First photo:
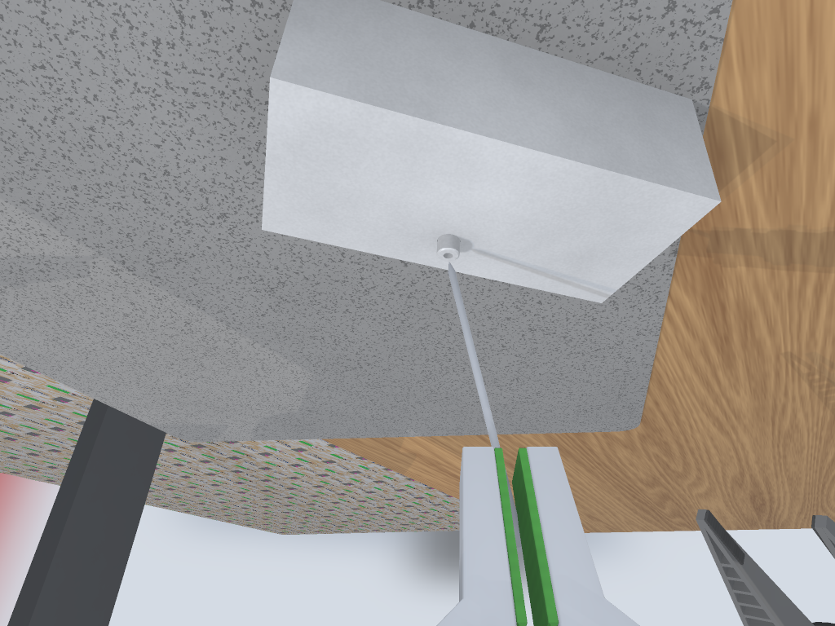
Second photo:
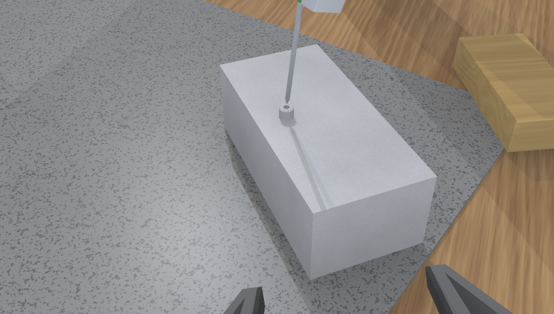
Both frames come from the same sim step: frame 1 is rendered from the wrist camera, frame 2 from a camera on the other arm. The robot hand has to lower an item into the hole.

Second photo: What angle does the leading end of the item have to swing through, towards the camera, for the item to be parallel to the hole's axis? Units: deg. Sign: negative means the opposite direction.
15
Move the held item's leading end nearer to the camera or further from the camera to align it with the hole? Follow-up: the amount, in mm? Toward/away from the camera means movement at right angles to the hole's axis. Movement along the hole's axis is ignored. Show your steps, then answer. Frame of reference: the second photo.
The second photo: leading end at [286, 103], hole at [286, 107]
The first photo: leading end at [449, 262], hole at [448, 255]
Let g be the gap along the axis, d the offset away from the second photo's camera, and s the offset to the right in the second photo
s ≈ 0.1 mm
In the second photo it looks 1.4 mm out along the axis: 0.81 g + 0.58 d = 1.4
In the first photo it looks 1.7 mm out along the axis: 0.81 g - 0.38 d - 0.45 s = 1.7
Solving: g = 2.0 mm, d = -0.4 mm
Answer: further, 0.4 mm
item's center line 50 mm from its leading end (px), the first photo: [496, 449]
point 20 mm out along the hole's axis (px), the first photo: [445, 320]
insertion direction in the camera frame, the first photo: [0.06, -0.87, 0.50]
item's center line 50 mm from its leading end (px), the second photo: [299, 9]
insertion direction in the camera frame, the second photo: [0.01, 0.77, 0.64]
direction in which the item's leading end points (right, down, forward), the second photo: [-0.07, 0.57, 0.82]
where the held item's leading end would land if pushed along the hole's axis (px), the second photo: [286, 107]
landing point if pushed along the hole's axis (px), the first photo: [449, 256]
